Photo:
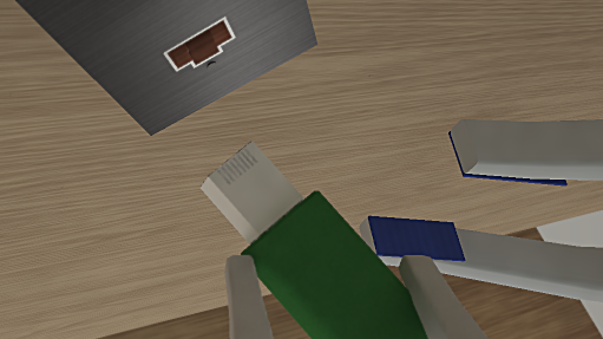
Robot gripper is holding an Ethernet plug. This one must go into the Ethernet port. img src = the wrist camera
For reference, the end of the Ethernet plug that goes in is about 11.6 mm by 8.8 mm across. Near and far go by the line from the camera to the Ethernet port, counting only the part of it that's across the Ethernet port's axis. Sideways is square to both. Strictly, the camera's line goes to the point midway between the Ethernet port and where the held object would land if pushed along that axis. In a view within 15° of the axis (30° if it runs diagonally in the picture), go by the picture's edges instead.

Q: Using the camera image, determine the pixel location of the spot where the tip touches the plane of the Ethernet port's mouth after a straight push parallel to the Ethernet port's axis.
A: [183, 70]

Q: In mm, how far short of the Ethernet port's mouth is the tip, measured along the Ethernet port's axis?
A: 22.6 mm

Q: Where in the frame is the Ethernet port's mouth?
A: [199, 45]

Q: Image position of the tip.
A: [225, 163]

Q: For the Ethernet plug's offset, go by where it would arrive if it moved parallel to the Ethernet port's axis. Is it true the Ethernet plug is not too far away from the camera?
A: No

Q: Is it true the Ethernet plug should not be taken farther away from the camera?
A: Yes

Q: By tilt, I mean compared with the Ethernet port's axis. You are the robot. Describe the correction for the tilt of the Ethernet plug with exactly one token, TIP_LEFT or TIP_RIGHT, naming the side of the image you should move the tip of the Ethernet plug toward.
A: TIP_RIGHT

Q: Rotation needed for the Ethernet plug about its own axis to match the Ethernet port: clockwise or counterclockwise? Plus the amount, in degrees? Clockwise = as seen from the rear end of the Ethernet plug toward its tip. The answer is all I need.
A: 26° counterclockwise

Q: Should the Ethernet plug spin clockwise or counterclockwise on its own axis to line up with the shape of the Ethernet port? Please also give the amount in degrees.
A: 26° counterclockwise

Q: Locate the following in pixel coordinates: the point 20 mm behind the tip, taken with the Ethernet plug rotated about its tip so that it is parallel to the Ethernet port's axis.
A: [266, 255]

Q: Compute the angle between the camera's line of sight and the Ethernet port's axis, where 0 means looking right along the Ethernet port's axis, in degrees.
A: 58

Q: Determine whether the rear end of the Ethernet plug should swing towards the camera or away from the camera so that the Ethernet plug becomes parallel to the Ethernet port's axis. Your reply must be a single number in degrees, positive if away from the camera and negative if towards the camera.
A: -17

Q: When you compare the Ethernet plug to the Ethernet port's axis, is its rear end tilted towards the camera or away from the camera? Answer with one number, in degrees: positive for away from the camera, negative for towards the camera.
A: +17
